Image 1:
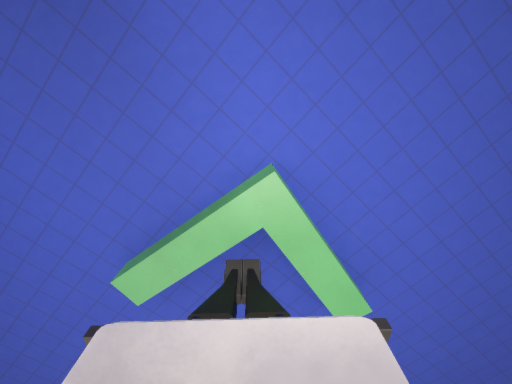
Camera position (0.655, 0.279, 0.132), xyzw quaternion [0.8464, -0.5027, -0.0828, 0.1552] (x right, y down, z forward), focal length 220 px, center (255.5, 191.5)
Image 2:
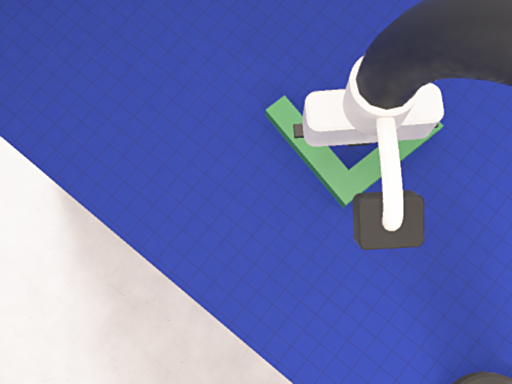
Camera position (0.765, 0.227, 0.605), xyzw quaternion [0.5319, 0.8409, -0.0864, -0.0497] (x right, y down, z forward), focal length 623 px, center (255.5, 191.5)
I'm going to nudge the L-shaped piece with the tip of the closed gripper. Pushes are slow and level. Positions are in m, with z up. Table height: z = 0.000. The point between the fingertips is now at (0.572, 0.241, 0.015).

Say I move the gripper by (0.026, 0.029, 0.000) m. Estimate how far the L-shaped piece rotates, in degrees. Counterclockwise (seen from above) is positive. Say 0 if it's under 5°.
-15
